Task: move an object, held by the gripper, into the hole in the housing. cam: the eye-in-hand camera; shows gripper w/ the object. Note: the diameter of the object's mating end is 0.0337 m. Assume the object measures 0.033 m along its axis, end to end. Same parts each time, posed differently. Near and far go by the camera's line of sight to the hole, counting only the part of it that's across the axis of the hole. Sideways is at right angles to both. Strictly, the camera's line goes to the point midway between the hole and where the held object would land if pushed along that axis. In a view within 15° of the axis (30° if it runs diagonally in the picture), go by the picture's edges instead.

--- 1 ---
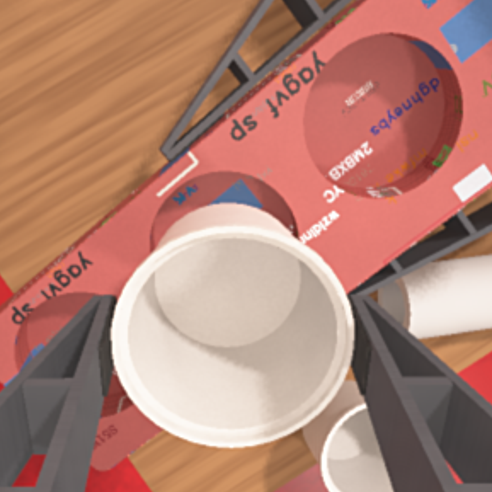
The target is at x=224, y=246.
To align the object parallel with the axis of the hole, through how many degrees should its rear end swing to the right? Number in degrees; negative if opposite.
0
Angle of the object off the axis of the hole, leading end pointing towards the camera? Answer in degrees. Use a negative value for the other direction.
0
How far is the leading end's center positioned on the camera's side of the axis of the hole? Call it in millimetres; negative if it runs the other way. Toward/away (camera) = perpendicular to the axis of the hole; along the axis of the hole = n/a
0
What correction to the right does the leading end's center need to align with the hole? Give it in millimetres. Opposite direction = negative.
0

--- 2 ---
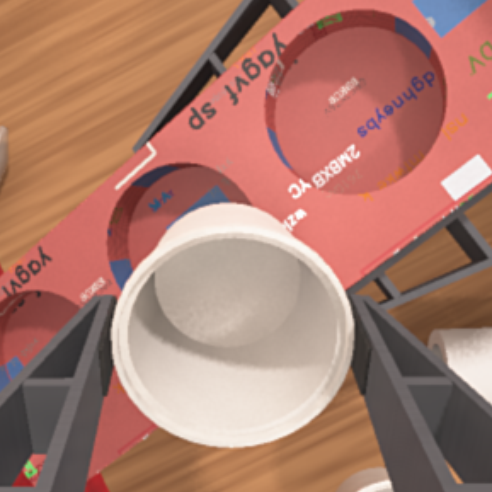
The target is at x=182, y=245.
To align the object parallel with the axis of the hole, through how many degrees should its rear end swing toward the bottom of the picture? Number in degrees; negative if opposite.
-17
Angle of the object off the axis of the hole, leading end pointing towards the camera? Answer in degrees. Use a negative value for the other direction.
-12
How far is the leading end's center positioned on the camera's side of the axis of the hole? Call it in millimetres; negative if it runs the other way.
11
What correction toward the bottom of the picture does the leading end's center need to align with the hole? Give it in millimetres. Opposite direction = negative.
-10

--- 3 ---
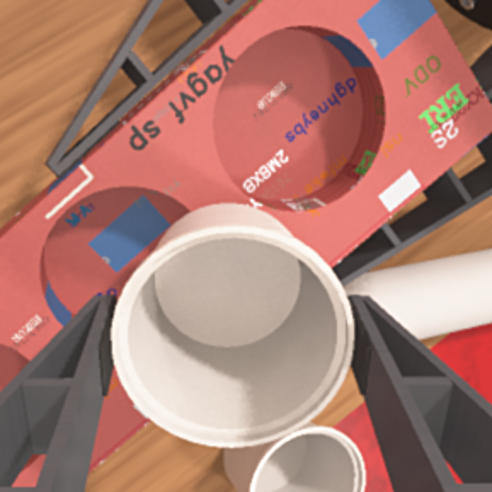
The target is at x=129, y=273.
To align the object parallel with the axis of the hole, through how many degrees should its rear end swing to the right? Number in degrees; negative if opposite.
9
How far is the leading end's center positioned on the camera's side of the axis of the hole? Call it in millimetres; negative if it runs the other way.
-8
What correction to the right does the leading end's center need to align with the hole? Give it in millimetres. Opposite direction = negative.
-19

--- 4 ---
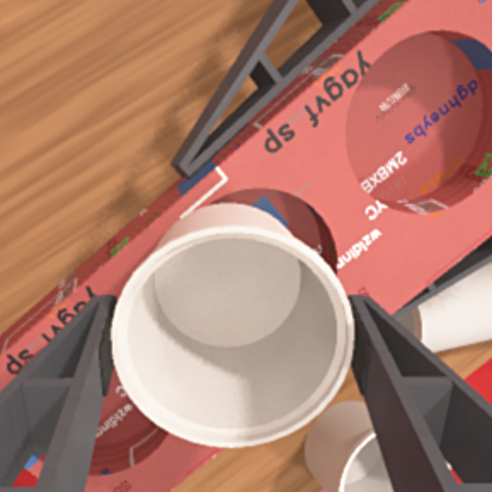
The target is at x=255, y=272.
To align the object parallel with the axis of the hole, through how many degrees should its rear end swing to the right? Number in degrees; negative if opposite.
7
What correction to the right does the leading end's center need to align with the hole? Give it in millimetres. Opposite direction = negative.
6

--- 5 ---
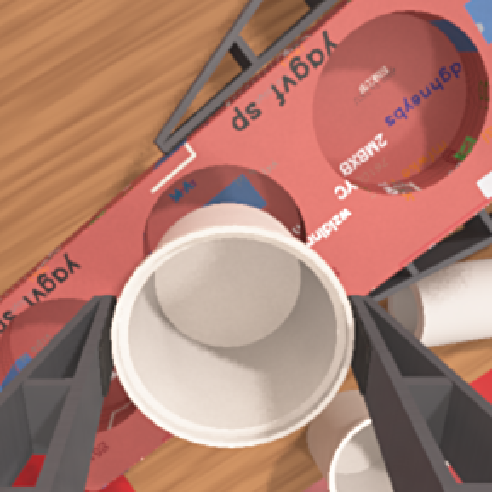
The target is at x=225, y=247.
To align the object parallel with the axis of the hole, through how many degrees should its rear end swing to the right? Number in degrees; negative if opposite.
0
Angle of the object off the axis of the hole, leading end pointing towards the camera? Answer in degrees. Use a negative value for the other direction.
0
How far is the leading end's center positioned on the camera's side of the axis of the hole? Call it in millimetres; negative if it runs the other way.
-4

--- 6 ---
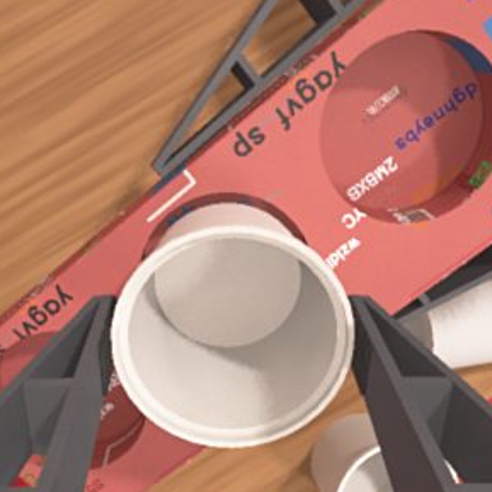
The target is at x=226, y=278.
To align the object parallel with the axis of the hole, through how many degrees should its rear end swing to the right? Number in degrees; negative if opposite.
0
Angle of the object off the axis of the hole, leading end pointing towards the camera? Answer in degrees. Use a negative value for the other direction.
0
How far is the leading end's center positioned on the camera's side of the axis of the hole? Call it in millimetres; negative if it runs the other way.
0
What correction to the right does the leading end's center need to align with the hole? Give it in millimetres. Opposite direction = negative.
0

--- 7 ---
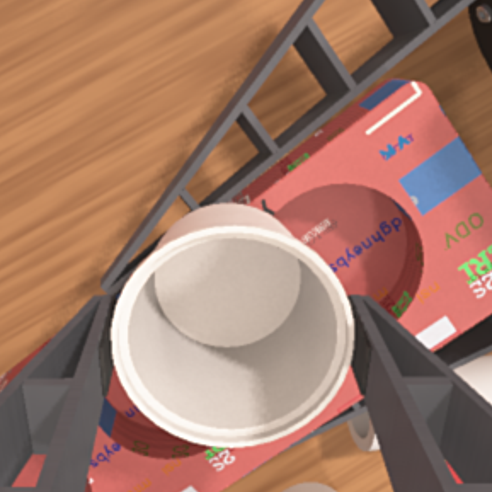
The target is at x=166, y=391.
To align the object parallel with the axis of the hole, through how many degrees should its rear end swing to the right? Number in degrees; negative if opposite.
0
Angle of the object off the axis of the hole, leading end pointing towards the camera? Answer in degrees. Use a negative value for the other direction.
0
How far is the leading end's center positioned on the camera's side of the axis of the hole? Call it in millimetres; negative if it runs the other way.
29
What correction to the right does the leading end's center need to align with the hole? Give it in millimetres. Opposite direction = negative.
-13

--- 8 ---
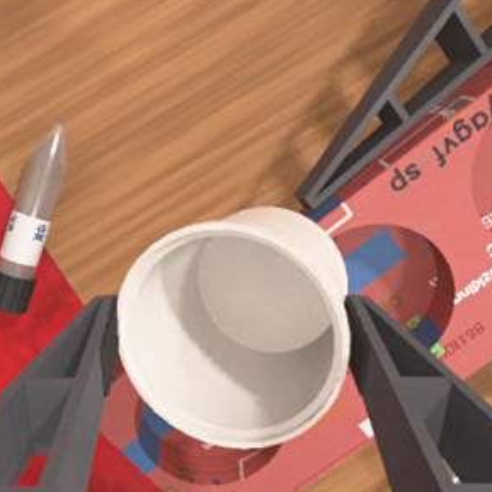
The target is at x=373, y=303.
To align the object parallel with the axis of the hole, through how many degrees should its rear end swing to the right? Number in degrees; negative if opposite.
15
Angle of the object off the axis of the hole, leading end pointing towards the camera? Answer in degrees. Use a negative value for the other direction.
-9
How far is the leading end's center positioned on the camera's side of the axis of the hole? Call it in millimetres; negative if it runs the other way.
18
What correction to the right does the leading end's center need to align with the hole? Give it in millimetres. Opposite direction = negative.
19
